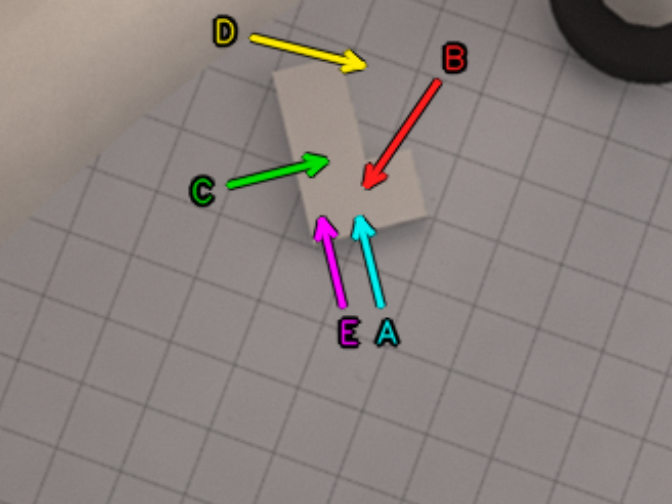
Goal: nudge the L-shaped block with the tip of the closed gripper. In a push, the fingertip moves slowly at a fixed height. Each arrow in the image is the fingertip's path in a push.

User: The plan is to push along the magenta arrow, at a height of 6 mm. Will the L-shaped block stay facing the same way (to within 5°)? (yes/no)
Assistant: no
